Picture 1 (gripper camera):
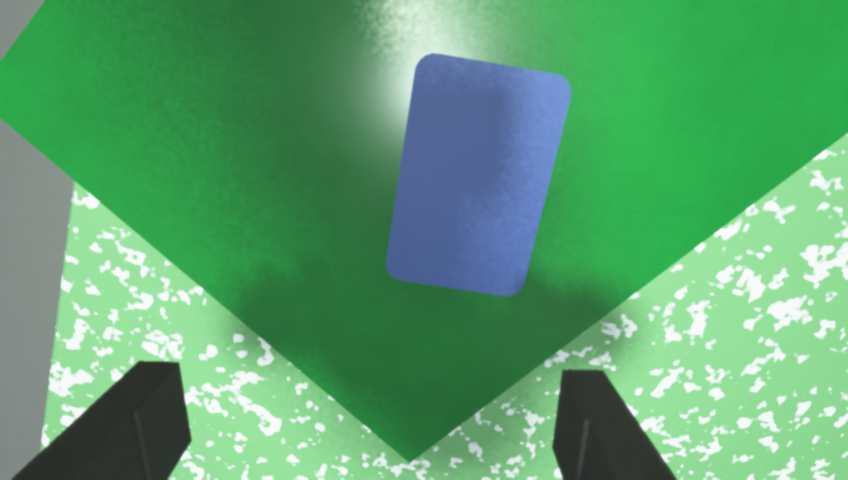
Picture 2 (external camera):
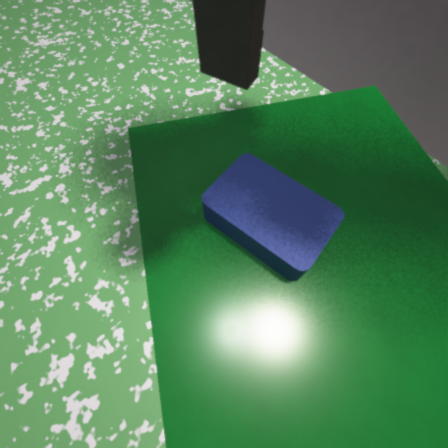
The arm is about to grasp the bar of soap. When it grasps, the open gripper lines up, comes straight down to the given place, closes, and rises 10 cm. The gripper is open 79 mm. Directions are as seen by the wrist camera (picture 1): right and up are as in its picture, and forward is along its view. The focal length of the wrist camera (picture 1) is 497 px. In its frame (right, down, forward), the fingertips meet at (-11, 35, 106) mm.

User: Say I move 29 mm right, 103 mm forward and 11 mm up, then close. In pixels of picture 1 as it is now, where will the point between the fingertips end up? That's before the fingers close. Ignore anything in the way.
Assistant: (465, 298)

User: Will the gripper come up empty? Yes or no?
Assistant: Yes

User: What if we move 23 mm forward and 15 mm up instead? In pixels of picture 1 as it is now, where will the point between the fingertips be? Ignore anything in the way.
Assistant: (380, 318)

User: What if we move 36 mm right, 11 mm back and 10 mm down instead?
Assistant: (554, 476)

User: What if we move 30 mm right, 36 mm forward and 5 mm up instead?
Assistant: (491, 344)

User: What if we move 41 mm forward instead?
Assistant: (386, 359)
